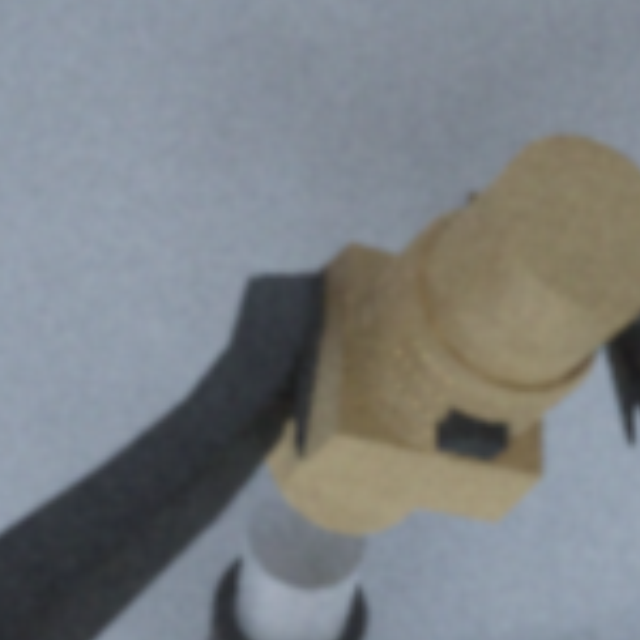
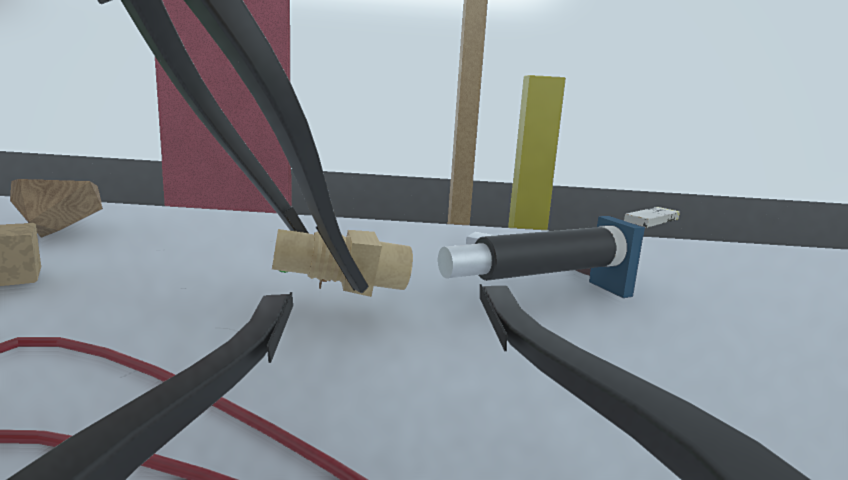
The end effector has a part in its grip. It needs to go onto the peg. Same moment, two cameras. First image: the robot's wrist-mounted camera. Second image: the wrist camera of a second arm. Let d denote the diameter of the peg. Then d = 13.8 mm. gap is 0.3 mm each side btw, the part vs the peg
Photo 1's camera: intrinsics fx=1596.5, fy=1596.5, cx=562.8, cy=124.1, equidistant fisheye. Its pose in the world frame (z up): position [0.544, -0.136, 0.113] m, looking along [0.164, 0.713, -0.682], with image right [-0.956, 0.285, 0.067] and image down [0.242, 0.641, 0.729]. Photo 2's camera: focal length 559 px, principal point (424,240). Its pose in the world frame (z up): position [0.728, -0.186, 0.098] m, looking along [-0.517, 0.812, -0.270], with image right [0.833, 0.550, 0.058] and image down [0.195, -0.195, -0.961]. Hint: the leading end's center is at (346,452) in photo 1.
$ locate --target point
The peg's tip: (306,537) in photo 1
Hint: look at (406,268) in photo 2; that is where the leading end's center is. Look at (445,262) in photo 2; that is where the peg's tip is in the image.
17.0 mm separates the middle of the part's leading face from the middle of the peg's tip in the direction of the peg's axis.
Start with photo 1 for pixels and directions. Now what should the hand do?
Swing the part's back end 15 degrees left and 7 degrees away from the camera, pivoting on its leading end. Shift the part 2.1 mm left and 2.1 mm toward the camera. Then guide it straight on.
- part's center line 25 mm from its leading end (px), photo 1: (441,363)
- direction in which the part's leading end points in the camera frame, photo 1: [-0.47, 0.50, 0.73]
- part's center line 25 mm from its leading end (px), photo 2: (348,259)
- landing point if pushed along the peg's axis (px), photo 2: (442,264)
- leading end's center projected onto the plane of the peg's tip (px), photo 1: (328,527)
